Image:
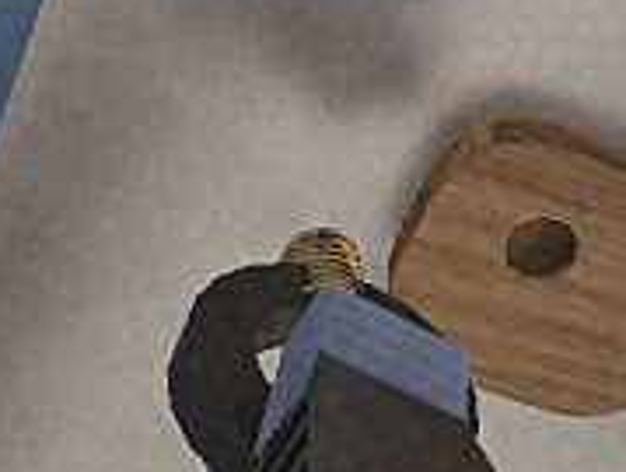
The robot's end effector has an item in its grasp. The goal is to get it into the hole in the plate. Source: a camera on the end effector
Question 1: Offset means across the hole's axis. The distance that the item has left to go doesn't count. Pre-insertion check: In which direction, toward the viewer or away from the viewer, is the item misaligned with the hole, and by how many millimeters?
Toward the viewer, 10 mm
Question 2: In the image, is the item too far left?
Yes
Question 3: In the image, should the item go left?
No
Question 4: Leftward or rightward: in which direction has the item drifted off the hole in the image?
Leftward
